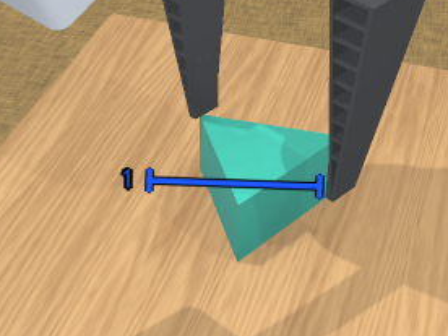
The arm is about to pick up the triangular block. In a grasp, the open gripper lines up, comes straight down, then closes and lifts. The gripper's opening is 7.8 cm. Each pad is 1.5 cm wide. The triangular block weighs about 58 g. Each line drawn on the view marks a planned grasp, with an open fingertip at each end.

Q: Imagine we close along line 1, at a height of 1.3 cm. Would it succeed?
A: No
